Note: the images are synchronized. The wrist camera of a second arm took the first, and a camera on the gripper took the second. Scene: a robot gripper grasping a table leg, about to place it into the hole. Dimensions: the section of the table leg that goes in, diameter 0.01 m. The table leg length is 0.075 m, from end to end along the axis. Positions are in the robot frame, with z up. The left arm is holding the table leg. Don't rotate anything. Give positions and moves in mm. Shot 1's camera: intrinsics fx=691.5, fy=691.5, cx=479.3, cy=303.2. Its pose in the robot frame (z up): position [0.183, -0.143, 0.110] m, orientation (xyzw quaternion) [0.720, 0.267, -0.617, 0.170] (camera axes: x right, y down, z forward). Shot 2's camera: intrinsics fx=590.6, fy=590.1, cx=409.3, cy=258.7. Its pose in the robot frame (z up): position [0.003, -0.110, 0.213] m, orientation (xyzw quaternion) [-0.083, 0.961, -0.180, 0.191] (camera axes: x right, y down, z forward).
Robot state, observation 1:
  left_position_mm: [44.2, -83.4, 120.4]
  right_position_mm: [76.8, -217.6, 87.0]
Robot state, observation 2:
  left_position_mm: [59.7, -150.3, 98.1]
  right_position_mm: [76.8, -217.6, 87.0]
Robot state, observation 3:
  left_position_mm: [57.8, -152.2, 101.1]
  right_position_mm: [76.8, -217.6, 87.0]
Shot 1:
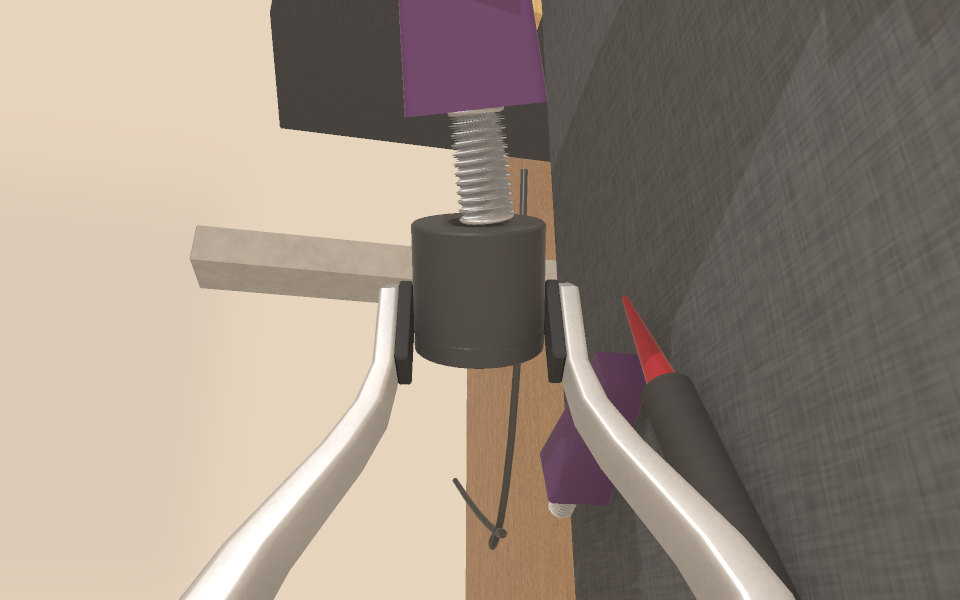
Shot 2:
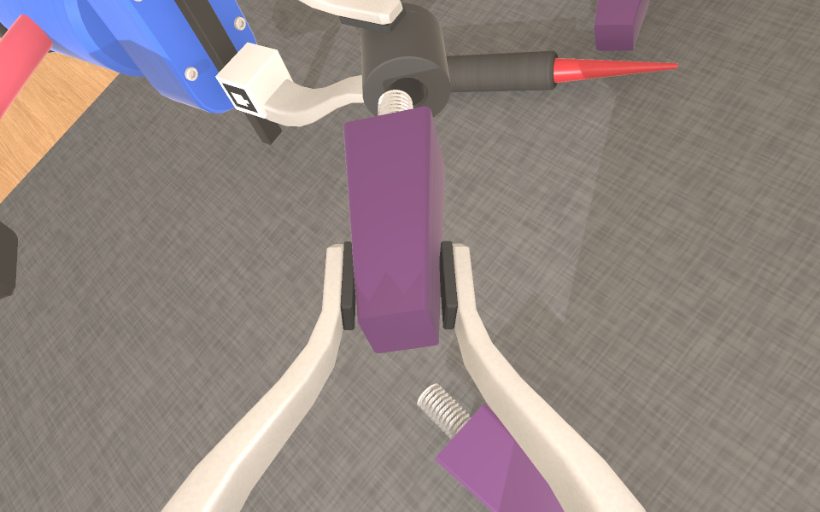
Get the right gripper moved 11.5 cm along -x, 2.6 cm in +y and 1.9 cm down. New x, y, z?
[-38.2, -191.6, 68.0]
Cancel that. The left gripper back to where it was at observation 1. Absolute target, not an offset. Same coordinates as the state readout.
[44.2, -83.4, 120.4]
